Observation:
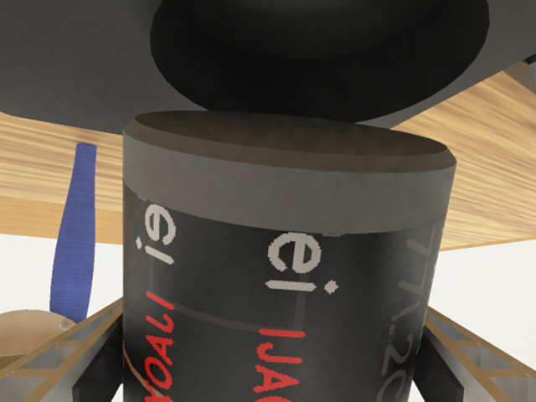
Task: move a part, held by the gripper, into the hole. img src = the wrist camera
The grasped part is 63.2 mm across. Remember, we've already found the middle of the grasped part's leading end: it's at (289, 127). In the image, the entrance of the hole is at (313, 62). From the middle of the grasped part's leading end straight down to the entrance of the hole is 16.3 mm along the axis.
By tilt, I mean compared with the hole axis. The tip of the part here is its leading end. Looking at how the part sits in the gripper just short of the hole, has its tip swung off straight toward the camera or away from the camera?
Its tip has swung 30° toward the camera.
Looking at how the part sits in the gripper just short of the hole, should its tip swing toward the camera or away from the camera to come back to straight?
Its tip should swing 30° away from the camera.
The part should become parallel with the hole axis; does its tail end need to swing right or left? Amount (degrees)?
7° right
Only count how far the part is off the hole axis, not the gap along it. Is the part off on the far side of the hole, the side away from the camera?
No
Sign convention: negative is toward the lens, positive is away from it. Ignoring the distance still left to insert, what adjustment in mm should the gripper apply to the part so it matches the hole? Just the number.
3.5
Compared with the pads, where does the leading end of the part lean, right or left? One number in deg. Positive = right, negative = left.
5
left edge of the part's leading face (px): (144, 113)
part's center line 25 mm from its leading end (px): (277, 244)
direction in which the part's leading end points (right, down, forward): [0.09, -0.96, -0.27]
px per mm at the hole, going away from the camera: 2.6
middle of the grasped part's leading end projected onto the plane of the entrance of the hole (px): (288, 54)
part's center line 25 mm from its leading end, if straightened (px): (291, 252)
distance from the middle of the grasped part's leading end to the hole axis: 6.2 mm
